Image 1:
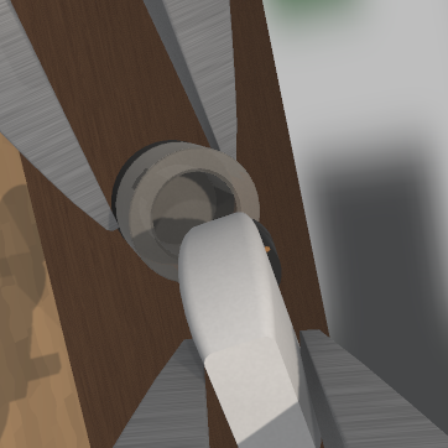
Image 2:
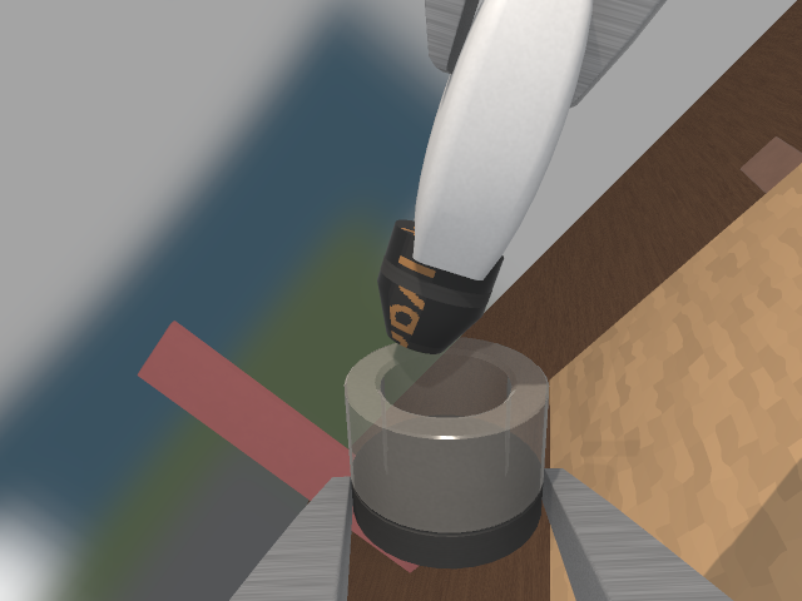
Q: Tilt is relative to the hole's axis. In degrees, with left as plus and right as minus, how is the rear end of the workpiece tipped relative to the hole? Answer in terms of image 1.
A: +16°

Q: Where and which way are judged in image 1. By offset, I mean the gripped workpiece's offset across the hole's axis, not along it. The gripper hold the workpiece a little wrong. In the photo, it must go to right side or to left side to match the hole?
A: Left side

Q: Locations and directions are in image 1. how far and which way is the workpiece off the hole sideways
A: 9 mm right

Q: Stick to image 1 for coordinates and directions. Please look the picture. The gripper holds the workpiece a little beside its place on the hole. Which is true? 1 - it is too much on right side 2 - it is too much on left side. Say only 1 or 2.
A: 1

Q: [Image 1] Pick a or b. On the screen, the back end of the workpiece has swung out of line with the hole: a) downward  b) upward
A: a

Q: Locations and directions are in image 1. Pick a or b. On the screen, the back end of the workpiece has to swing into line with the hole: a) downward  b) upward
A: b

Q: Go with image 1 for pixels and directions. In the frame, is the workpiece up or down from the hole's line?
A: It's down from the line in the frame.
